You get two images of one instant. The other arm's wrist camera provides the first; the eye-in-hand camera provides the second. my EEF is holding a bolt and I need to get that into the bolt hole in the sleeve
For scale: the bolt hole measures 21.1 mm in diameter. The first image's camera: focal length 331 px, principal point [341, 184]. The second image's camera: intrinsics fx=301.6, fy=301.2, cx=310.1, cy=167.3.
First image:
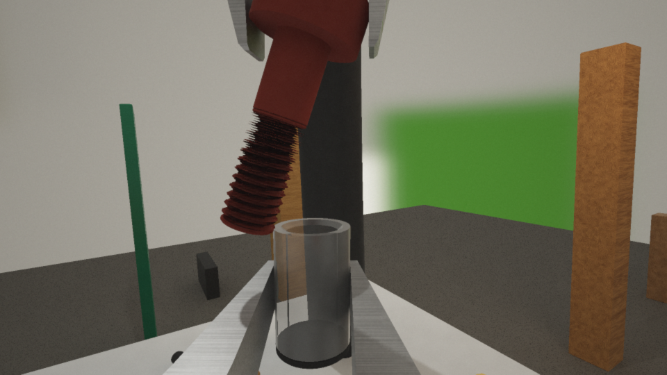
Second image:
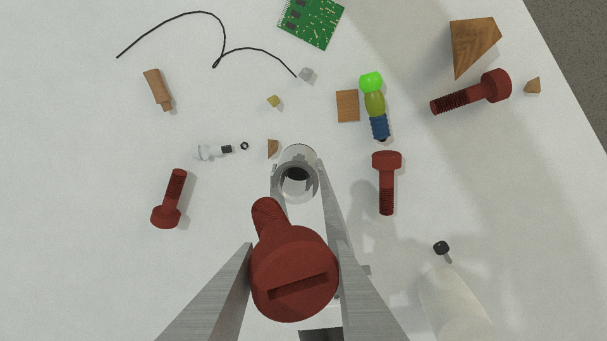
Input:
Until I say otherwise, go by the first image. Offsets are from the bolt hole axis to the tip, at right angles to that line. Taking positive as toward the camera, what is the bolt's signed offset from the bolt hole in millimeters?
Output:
+10.9 mm

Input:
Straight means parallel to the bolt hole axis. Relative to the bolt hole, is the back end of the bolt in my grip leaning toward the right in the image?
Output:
Yes

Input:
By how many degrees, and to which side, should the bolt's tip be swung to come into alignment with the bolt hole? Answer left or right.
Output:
18 degrees, right
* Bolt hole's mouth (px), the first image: [312, 226]
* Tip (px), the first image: [247, 225]
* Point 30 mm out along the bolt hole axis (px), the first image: [311, 151]
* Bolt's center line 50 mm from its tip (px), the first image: [288, 90]
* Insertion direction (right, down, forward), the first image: [0.00, 0.99, 0.11]
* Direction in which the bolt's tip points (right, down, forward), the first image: [-0.31, 0.94, 0.10]
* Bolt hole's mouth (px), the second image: [295, 183]
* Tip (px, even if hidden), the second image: [265, 210]
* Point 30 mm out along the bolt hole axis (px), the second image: [292, 201]
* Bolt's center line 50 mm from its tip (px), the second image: [281, 245]
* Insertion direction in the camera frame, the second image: [0.01, -0.29, 0.96]
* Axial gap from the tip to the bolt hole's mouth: 3.9 mm
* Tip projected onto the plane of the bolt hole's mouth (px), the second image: [266, 207]
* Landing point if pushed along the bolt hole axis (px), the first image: [247, 235]

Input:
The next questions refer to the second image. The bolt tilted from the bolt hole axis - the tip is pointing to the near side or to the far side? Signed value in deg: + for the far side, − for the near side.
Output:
8

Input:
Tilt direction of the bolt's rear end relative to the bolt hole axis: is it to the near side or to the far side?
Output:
Near side
